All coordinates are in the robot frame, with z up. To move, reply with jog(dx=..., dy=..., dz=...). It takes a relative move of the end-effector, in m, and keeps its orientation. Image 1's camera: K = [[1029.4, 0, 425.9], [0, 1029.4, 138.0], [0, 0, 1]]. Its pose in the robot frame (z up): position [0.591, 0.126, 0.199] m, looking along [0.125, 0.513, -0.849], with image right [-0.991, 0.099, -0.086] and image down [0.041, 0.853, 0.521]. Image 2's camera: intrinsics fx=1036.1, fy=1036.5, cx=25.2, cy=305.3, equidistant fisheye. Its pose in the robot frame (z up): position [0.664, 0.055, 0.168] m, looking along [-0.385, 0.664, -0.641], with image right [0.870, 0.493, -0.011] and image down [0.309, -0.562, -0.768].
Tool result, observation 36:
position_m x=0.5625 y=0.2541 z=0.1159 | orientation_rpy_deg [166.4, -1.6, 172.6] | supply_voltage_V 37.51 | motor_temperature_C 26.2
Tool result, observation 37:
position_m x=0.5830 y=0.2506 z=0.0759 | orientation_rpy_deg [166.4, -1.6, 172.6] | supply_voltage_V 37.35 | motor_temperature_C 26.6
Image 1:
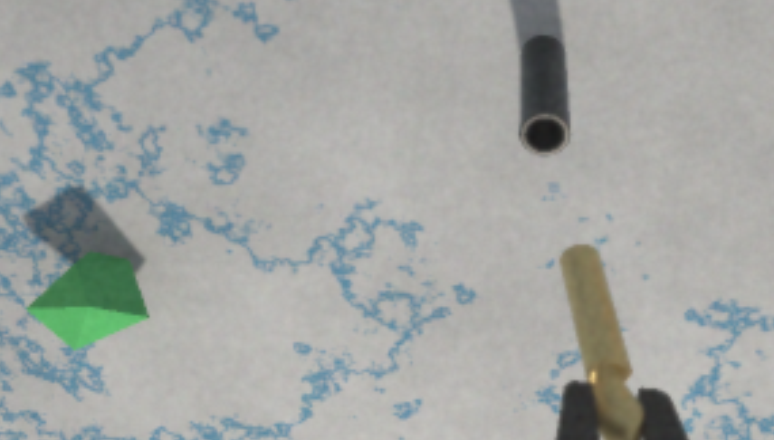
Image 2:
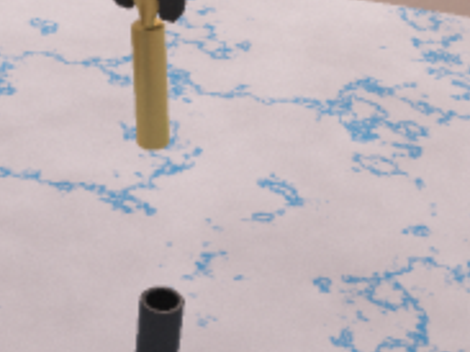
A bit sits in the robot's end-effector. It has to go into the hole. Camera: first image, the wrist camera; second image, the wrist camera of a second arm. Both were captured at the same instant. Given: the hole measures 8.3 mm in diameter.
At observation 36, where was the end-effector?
x=0.5625 y=0.2541 z=0.1159
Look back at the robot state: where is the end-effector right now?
x=0.5830 y=0.2506 z=0.0759
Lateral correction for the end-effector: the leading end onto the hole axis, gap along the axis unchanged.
jog(dx=0.0058, dy=-0.0009, dz=0.0000)
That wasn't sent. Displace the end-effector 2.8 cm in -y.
jog(dx=0.0000, dy=-0.0280, dz=0.0000)
